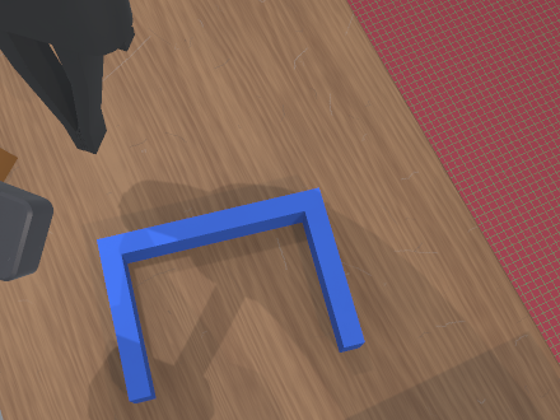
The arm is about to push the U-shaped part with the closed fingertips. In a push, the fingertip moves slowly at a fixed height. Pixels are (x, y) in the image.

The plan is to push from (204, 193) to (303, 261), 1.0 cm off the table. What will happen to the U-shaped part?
It slides, and turns clockwise by about 25° (seen from above).
